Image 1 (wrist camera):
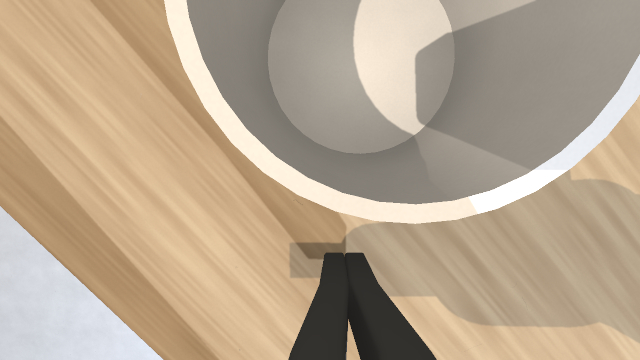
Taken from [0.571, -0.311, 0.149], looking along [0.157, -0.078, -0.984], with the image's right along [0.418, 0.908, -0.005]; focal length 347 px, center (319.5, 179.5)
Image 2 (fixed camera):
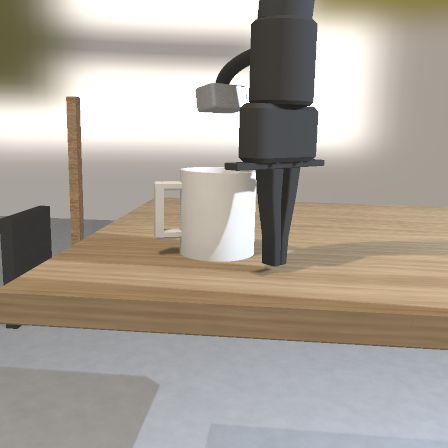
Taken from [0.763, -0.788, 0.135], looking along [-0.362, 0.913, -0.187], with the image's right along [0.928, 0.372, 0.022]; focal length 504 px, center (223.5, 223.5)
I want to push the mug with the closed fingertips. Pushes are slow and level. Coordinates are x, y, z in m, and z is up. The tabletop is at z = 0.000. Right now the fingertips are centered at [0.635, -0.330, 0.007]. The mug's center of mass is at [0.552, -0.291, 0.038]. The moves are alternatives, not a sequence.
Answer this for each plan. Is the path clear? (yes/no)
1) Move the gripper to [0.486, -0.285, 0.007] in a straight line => no
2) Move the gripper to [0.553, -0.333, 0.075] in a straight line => no
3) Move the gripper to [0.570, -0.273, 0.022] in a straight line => no
